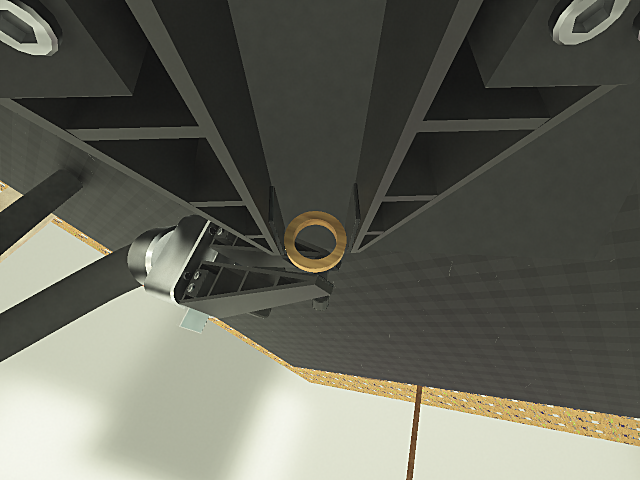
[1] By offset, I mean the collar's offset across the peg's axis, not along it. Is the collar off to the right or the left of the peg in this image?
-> The left
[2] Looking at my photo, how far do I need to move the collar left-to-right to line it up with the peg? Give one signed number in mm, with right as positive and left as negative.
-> +2.4 mm
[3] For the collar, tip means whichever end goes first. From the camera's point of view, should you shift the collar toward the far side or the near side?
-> The near side
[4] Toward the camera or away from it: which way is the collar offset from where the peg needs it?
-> Away
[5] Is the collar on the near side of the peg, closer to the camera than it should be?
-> No
